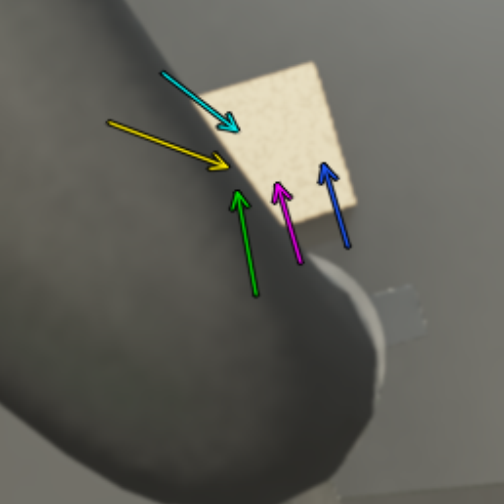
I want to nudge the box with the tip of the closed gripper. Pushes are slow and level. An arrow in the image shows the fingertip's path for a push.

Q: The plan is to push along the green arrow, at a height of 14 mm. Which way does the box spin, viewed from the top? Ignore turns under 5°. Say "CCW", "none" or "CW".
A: CW
